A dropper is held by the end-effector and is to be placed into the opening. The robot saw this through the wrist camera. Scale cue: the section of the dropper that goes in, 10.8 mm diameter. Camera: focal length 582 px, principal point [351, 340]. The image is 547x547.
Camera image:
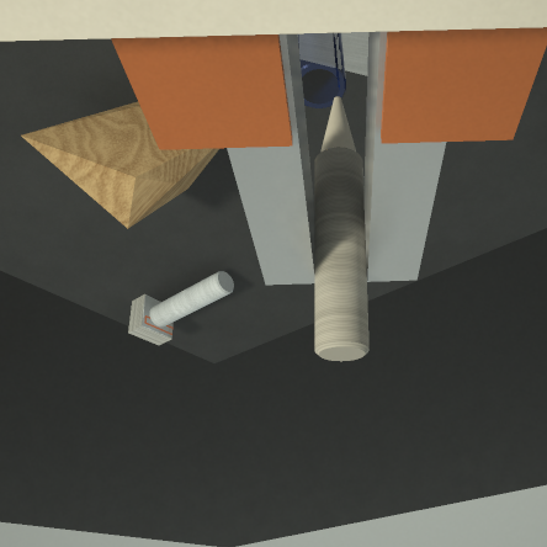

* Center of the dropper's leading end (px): [337, 99]
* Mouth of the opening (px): [319, 87]
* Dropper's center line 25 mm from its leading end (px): [338, 172]
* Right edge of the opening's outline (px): [339, 85]
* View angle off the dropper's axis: 47.9°
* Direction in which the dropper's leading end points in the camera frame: [-0.02, -0.94, 0.34]
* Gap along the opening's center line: 11.6 mm
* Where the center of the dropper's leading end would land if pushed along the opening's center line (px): [335, 72]

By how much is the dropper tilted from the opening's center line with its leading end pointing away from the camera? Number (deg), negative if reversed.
-8.0

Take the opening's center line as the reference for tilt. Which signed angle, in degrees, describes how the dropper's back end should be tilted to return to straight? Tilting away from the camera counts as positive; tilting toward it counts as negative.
-8.0°

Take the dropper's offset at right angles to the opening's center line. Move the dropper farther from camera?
Yes

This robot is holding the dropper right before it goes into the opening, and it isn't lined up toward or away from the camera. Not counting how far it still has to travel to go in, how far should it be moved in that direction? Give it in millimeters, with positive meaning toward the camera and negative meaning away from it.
-4.8 mm

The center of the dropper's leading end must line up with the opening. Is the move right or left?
Left

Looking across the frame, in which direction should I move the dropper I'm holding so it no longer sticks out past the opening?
To the left.
